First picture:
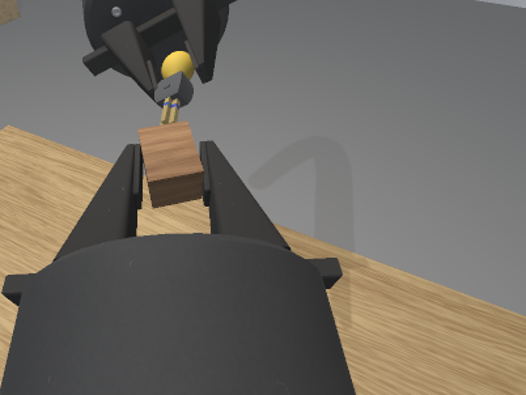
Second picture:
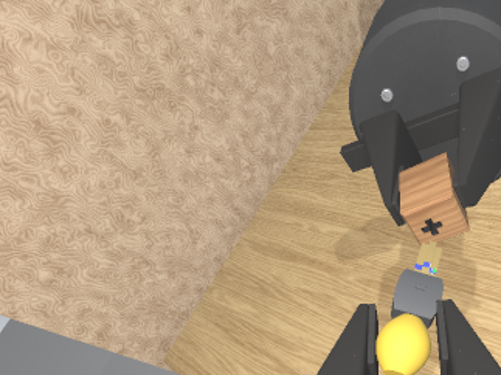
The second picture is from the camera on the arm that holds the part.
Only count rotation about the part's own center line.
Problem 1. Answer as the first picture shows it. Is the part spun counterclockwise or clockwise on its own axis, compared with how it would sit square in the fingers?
counterclockwise
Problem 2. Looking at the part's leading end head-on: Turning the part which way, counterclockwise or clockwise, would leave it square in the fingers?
clockwise
